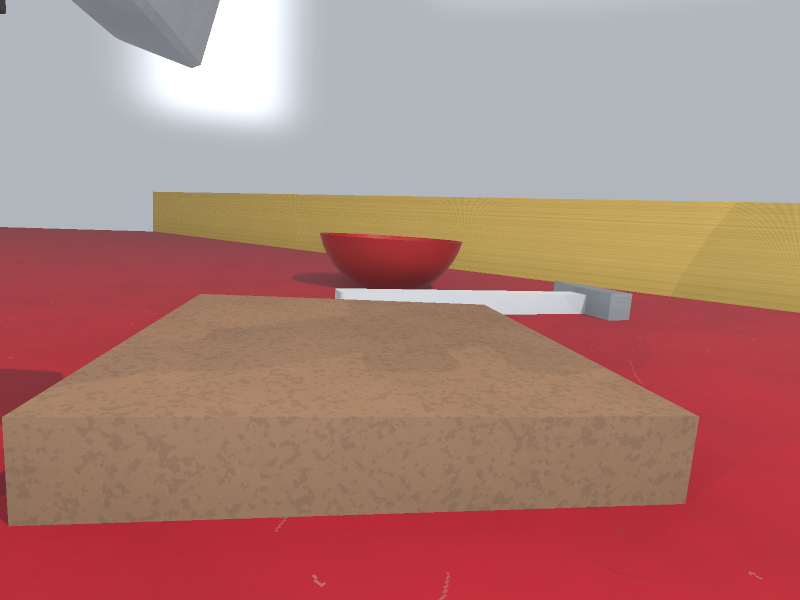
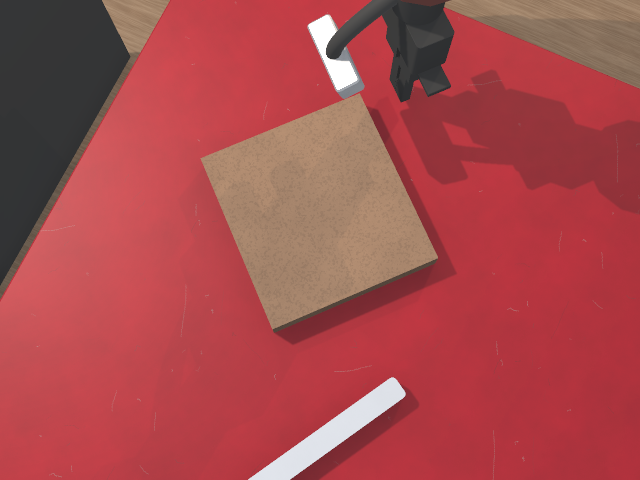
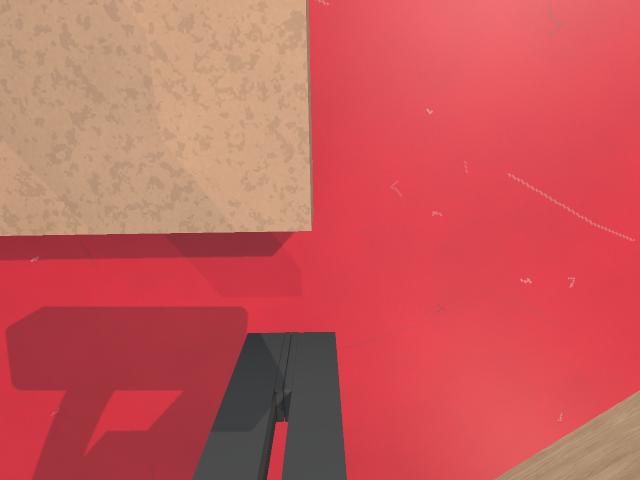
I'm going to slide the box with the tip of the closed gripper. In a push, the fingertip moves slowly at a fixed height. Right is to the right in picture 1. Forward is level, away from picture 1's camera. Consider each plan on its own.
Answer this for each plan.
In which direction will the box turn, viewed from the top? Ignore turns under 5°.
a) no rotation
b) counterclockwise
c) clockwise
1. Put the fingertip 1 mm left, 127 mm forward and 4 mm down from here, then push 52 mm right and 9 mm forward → c
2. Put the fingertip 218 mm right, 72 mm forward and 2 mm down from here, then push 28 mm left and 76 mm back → c
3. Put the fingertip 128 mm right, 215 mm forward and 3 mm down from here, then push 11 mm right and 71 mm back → c
